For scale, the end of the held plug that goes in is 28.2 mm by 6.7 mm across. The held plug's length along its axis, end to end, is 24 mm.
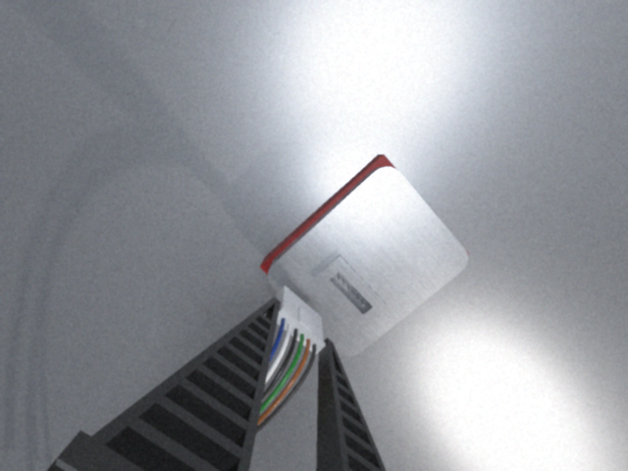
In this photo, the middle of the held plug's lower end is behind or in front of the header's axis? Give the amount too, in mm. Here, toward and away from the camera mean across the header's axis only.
Behind, 2.0 mm
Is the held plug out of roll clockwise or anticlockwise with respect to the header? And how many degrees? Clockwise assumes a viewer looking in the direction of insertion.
Anticlockwise, 2°
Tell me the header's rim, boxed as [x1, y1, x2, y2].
[329, 271, 373, 315]
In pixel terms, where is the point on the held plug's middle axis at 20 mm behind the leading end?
[299, 327]
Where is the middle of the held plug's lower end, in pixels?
[299, 305]
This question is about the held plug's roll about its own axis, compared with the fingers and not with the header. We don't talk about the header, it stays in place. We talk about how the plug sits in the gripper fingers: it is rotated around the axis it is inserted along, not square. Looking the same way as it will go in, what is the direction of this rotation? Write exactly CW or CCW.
CW
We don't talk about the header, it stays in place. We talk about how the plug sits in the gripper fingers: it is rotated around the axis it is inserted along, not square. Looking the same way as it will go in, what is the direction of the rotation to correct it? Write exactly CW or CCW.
CCW
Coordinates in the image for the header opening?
[351, 293]
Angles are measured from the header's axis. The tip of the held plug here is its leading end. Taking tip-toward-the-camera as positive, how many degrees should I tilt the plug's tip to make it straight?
-8 degrees
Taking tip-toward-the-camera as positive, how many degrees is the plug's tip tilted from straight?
8 degrees
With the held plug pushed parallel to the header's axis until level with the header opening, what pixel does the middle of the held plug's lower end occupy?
[299, 300]
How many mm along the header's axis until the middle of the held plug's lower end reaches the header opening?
5.4 mm
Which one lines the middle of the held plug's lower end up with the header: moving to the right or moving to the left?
Right
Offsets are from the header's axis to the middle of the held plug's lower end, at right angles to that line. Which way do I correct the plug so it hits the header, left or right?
right
